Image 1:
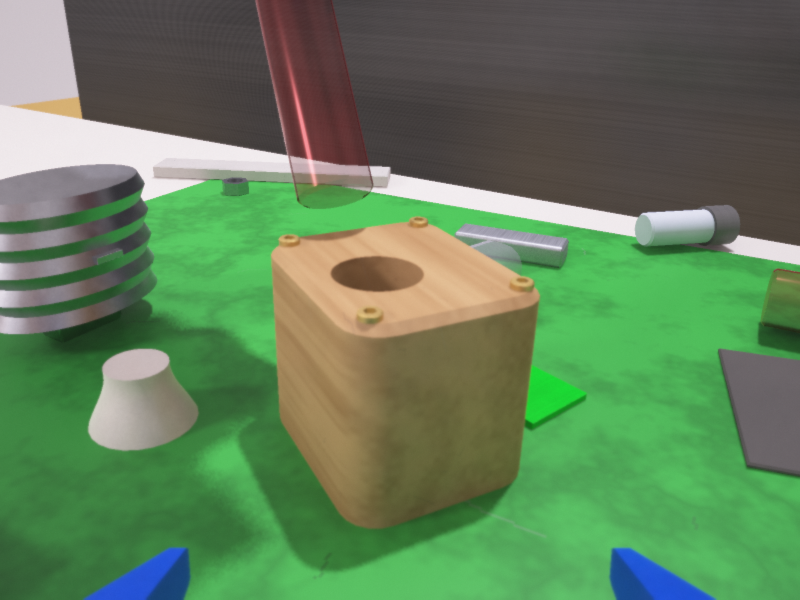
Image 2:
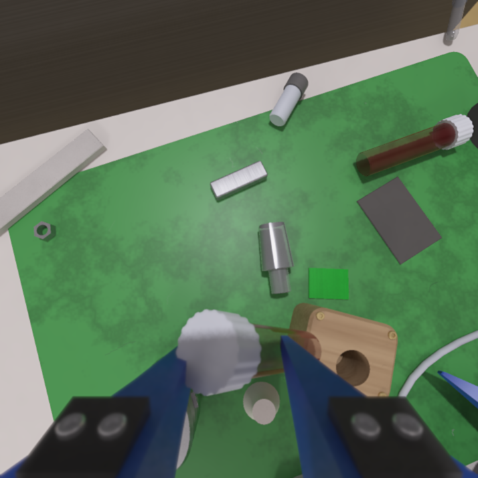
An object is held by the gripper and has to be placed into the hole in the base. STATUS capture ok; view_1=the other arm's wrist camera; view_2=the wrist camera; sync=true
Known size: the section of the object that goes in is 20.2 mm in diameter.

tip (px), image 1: (336, 196)
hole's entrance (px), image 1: (377, 272)
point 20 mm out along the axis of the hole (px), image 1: (378, 184)
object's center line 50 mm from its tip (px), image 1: (298, 20)
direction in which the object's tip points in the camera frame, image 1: [0.22, 0.97, -0.14]
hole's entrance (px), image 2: (352, 367)
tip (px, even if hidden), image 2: (304, 349)
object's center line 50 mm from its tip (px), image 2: (265, 349)
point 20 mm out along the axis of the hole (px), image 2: (369, 379)
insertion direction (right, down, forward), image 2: [-0.02, 0.16, 0.99]
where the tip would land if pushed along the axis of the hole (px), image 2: (301, 346)
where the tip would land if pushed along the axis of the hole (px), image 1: (336, 226)
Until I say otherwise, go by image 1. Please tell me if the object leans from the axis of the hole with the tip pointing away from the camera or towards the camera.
towards
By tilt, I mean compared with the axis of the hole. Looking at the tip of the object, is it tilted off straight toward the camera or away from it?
Toward
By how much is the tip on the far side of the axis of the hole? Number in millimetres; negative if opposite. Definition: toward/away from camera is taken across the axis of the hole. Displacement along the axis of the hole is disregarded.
32
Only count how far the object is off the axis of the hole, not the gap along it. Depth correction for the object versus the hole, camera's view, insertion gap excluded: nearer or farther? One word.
nearer
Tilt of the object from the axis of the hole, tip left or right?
right
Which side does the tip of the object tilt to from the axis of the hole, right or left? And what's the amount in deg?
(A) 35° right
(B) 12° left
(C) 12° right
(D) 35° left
C
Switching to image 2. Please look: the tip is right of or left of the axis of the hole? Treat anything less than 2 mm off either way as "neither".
left
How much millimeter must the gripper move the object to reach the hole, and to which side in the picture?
31 mm to the right
